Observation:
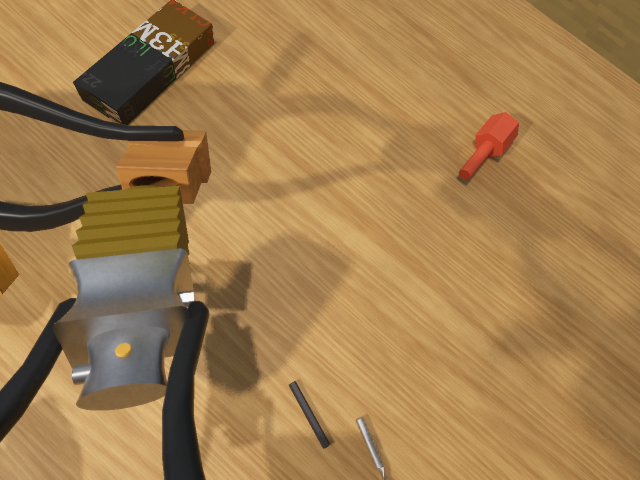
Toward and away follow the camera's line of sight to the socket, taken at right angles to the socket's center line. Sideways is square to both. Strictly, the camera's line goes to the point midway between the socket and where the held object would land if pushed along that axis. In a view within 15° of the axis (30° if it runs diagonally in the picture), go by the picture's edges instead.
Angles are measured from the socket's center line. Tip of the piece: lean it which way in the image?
Right

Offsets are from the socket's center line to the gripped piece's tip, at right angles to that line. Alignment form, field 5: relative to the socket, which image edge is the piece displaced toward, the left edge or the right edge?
Left edge

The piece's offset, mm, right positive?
-2.3 mm

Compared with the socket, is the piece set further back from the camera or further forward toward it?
Further forward

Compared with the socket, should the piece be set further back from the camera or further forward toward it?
Further back
